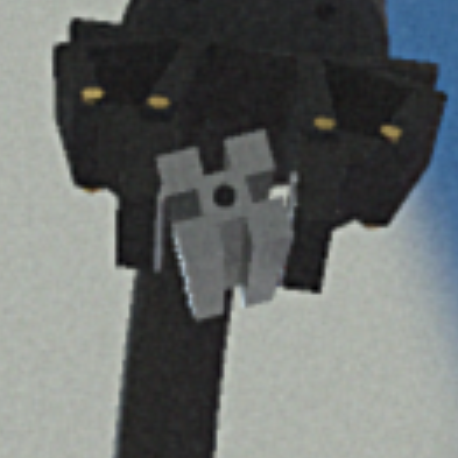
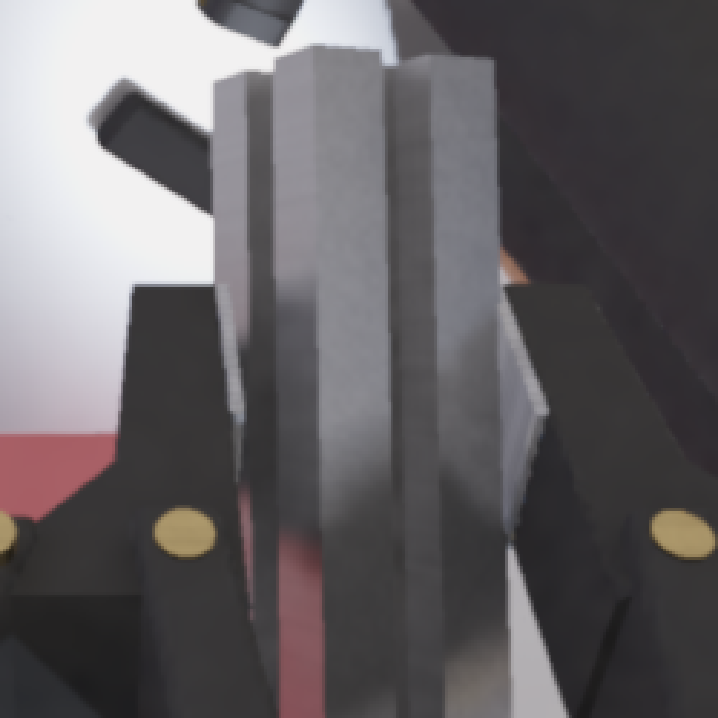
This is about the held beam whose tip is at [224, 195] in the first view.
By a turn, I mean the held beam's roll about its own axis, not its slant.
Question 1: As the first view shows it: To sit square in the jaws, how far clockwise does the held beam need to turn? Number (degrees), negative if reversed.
22.4
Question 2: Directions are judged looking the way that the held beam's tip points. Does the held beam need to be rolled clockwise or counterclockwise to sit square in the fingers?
Counterclockwise
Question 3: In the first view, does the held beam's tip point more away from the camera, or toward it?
Toward
